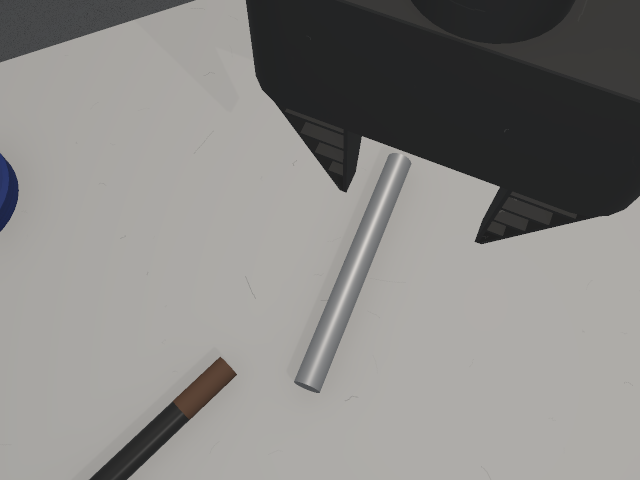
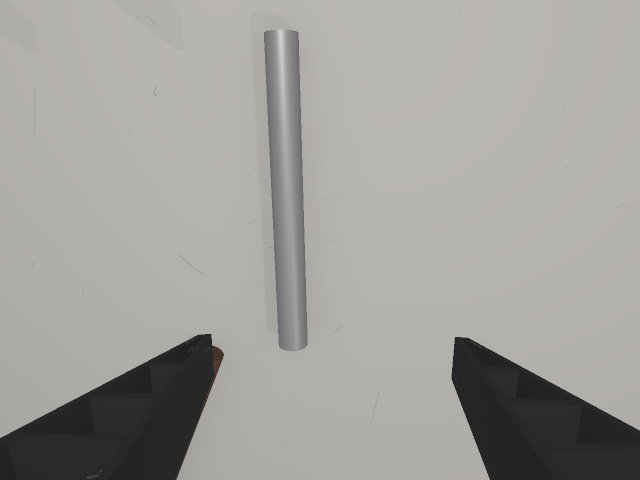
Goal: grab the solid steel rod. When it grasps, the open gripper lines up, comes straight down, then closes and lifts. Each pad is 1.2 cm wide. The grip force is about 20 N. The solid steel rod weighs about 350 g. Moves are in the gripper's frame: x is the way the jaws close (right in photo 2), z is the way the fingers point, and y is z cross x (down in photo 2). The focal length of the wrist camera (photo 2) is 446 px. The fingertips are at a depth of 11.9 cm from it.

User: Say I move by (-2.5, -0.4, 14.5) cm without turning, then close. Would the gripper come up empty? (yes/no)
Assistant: no

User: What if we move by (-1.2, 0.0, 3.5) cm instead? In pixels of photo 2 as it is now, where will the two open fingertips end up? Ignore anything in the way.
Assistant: (204, 302) and (390, 303)

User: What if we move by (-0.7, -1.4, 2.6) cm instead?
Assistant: (210, 271) and (412, 273)

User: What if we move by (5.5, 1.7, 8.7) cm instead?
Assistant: (382, 293) and (522, 295)
